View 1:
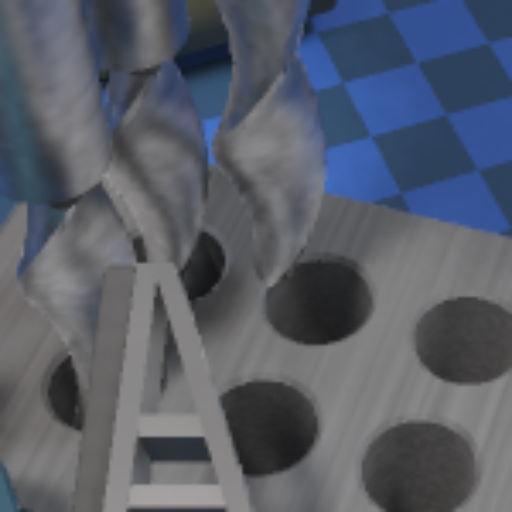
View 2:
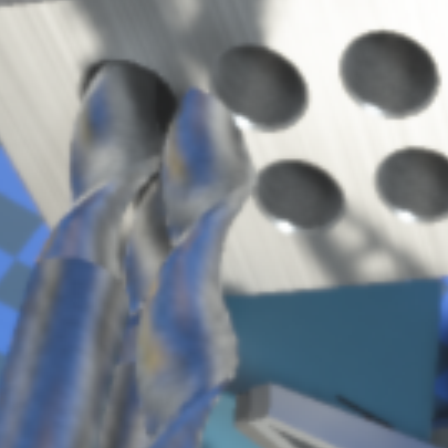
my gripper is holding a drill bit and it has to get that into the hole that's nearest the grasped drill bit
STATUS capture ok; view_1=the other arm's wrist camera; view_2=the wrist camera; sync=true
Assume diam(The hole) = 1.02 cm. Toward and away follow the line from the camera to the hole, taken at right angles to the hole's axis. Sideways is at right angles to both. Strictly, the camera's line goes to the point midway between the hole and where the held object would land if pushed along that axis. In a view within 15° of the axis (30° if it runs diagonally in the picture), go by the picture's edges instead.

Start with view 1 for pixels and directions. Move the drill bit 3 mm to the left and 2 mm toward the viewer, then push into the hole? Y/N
No. That move goes the wrong way. Tilt the drill bit's rear end 4 degrees away from the viewer, pivoting on its leading end. Shift the drill bit 3 mm to the right and 2 mm toward the viewer. Then slide it straight in.
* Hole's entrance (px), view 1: [317, 298]
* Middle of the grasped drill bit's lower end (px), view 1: [278, 243]
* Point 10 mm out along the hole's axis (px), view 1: [312, 230]
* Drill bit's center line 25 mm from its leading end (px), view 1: [260, 61]
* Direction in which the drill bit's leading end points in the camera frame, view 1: [-0.06, 0.59, 0.81]
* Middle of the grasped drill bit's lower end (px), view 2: [216, 123]
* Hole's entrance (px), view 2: [258, 89]
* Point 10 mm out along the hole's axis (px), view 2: [247, 148]
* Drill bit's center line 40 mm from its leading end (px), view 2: [180, 413]
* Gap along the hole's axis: 6 mm
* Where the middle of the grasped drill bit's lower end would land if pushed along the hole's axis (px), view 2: [224, 88]
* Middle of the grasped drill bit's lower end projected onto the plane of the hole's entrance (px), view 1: [282, 284]
